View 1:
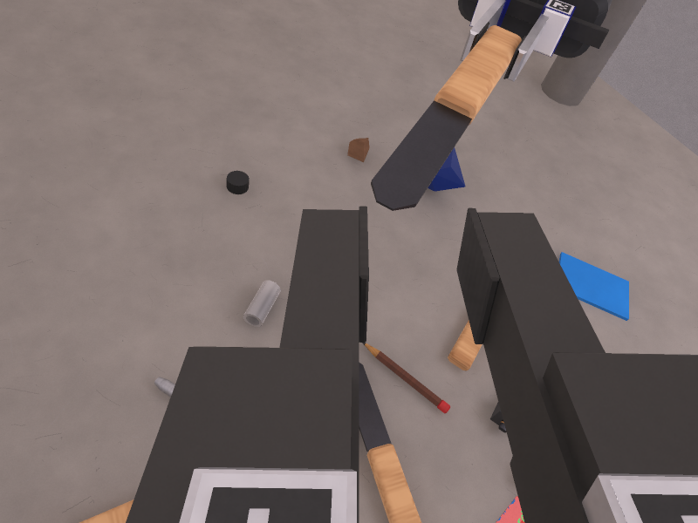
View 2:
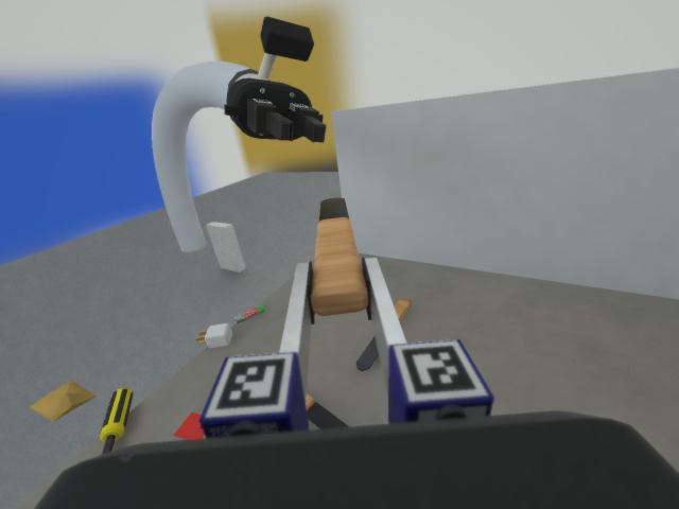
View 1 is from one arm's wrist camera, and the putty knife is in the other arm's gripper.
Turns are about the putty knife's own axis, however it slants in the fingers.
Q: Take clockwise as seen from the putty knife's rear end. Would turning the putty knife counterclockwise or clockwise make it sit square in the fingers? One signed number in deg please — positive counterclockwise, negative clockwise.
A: -3
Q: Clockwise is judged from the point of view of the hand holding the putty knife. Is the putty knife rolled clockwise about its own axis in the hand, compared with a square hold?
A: no
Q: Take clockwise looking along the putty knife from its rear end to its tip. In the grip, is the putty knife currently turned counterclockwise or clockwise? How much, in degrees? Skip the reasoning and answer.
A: 3 degrees counterclockwise
